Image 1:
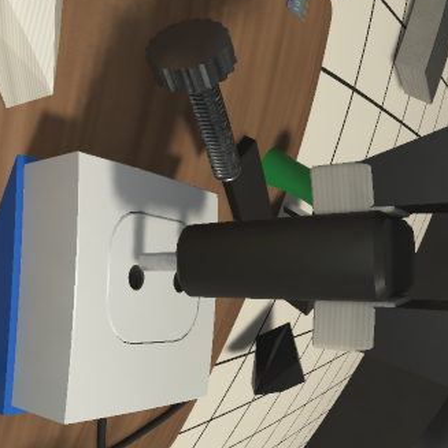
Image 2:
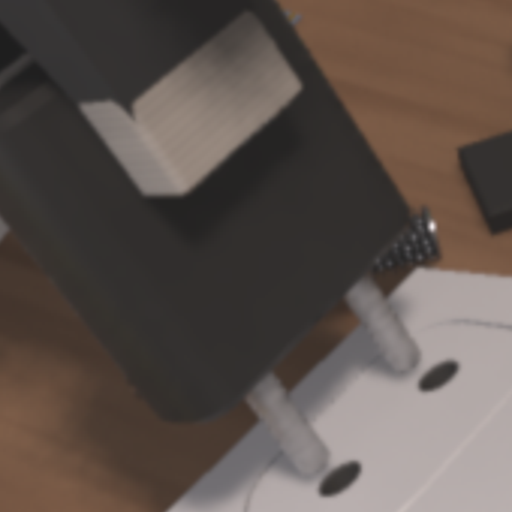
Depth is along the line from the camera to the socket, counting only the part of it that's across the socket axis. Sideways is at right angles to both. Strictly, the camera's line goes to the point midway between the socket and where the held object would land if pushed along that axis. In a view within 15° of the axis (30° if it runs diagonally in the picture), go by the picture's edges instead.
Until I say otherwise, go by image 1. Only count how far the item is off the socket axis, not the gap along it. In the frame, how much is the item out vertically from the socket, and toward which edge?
4 mm, toward the top edge
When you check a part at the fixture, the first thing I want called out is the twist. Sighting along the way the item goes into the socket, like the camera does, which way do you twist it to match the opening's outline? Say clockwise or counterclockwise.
clockwise
